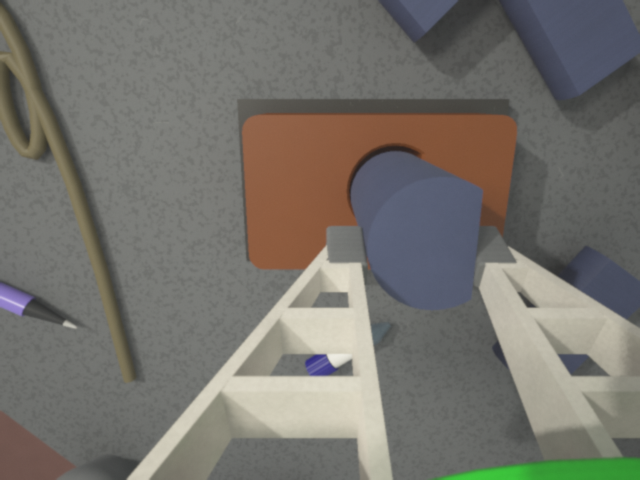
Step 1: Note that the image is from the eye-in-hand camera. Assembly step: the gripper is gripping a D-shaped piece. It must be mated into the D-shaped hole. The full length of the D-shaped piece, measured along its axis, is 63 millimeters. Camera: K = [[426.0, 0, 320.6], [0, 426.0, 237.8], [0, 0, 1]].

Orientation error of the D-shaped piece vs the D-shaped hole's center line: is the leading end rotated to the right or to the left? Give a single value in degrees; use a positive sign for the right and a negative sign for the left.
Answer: 0

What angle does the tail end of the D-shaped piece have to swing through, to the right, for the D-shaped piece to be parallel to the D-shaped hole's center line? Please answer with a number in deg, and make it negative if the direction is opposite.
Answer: 0

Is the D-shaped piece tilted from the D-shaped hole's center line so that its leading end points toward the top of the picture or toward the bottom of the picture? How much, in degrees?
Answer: down, 1°

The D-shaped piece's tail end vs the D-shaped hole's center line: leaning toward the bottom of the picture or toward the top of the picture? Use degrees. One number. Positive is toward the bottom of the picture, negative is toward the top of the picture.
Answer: -1

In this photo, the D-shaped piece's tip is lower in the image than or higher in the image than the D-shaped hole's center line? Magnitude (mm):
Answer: lower, 1.1 mm

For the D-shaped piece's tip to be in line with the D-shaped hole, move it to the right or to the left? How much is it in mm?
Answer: right, 0.3 mm

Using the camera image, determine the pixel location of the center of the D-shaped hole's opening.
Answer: [393, 190]

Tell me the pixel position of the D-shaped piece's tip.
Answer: [393, 194]

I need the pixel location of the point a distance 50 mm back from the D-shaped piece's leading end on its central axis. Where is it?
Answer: [424, 231]

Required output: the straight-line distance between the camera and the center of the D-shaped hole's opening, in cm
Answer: 16.1 cm

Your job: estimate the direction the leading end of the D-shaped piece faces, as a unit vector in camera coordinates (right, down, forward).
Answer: [0.01, -0.28, 0.96]

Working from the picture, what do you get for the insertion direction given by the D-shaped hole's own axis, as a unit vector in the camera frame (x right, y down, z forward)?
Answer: [0.00, -0.31, 0.95]

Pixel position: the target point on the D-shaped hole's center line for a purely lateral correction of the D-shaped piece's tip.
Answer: [394, 191]

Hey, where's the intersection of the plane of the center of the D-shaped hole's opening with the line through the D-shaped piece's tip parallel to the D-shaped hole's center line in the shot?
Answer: [392, 193]
